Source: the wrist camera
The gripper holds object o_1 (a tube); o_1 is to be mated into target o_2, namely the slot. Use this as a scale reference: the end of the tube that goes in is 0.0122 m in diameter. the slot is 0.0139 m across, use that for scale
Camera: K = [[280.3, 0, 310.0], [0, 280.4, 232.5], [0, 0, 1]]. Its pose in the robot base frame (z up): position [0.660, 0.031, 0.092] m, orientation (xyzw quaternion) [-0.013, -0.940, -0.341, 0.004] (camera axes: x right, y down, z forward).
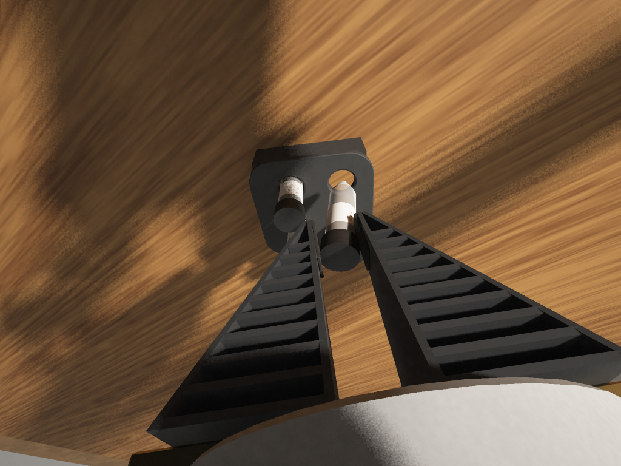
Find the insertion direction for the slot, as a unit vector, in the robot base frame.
[0.00, 0.00, -1.00]
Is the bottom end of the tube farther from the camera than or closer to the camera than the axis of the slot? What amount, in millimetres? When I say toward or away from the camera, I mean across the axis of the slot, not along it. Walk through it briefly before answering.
Tip at (343, 183), slot at (342, 182)
Gap along the axis ≈ 9.5 mm
Pushed straight in, it lands at (341, 174)
Its miss has a component of 8.1 px closer to the camera
Scale that way ≈ 1.66 px/mm
Offset = 8.1 / 1.66 = 4.9 mm
Answer: 4.9 mm closer
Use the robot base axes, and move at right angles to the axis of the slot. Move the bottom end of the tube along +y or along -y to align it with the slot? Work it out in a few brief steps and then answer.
Move right ≈ -0.6 mm, along [-0.97, -0.23, 0.00]
Move farther from the camera ≈ 4.9 mm, along [-0.23, 0.97, 0.00]
y: -0.6 × -0.23 + 4.9 × 0.97 = 4.9 mm
Answer: +y
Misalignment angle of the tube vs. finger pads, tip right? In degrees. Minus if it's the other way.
12
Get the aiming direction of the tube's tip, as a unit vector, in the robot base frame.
[-0.13, -0.01, -0.99]
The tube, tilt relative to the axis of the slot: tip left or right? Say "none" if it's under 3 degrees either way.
right
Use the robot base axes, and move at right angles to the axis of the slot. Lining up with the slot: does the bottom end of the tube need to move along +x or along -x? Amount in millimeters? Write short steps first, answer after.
Move right ≈ -0.6 mm, along [-0.97, -0.23, 0.00]
Move farther from the camera ≈ 4.9 mm, along [-0.23, 0.97, 0.00]
x: -0.6 × -0.97 + 4.9 × -0.23 = -0.5 mm
Answer: 0.5 mm -x
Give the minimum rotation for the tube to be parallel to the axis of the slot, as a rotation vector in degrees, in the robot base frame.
[1, -8, 0]
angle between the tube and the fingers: 12 degrees
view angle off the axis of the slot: 30 degrees
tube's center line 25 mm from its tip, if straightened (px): (349, 212)
